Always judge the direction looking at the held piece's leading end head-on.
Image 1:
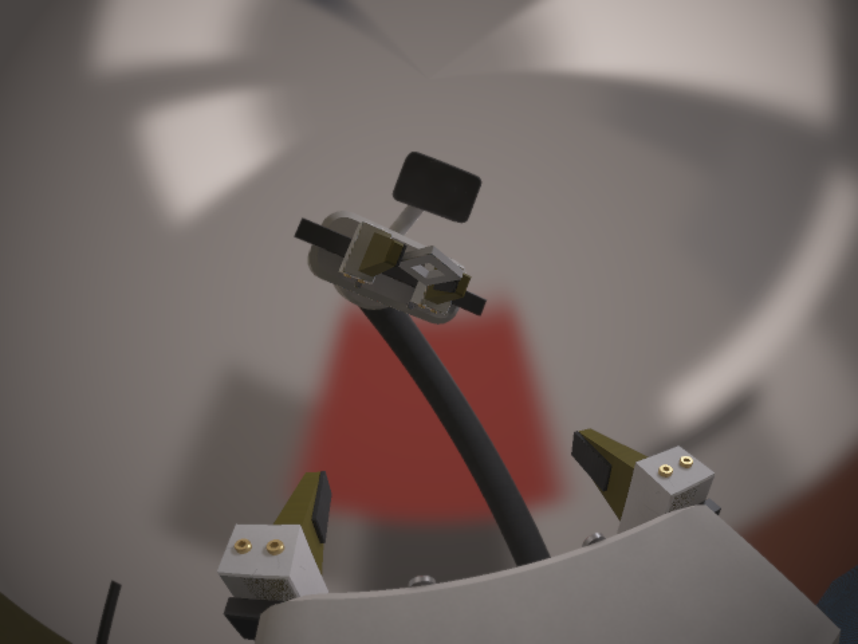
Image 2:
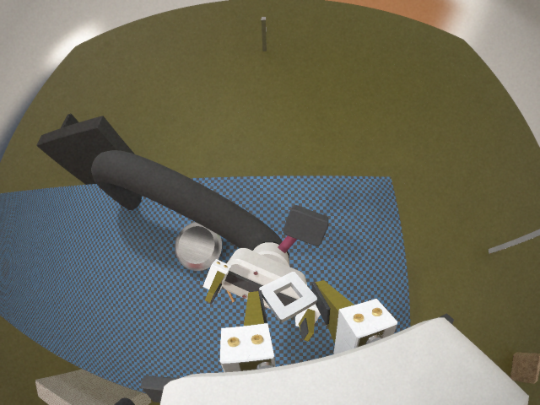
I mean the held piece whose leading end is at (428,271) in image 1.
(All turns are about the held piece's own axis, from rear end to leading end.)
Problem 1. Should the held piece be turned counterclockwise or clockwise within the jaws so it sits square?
counterclockwise
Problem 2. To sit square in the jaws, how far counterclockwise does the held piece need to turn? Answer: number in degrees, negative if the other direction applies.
21.1
